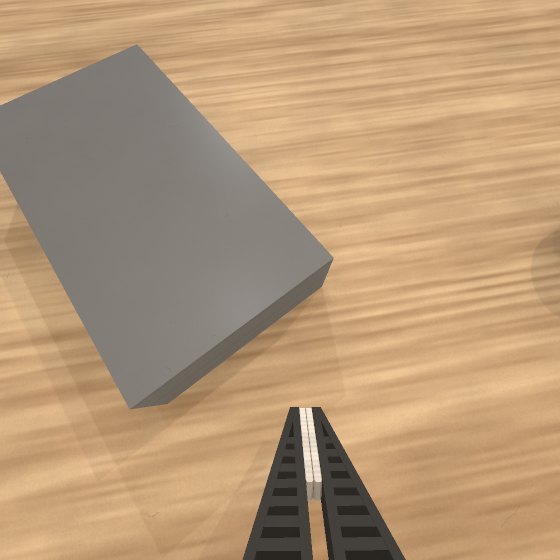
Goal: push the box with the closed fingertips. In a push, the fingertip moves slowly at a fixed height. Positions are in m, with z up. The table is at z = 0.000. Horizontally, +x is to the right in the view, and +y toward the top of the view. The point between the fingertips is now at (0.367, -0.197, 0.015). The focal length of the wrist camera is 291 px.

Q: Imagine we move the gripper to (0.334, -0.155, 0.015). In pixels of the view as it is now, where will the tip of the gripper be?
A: (229, 314)

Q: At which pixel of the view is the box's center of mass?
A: (150, 204)

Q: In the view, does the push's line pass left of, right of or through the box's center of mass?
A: Through it

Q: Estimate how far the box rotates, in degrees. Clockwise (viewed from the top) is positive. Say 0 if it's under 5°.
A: 0
